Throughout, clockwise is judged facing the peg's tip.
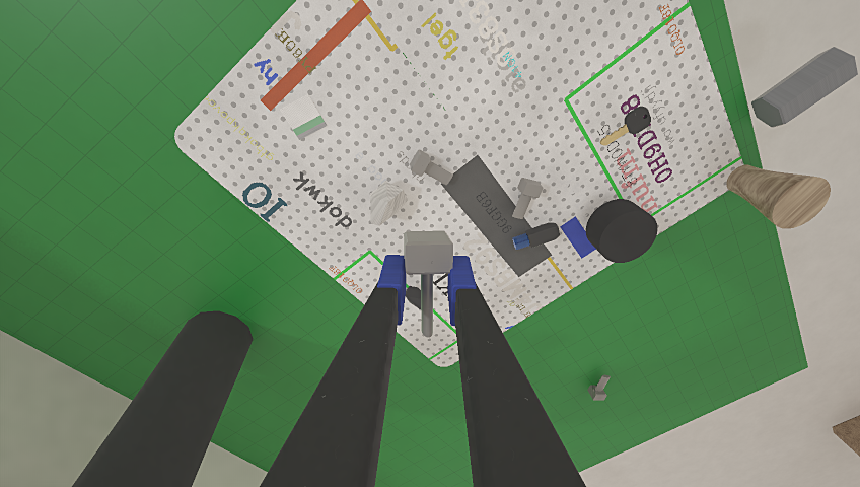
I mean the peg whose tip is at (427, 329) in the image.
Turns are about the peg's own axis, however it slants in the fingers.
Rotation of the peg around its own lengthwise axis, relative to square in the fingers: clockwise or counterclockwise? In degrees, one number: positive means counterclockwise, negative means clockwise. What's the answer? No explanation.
-6
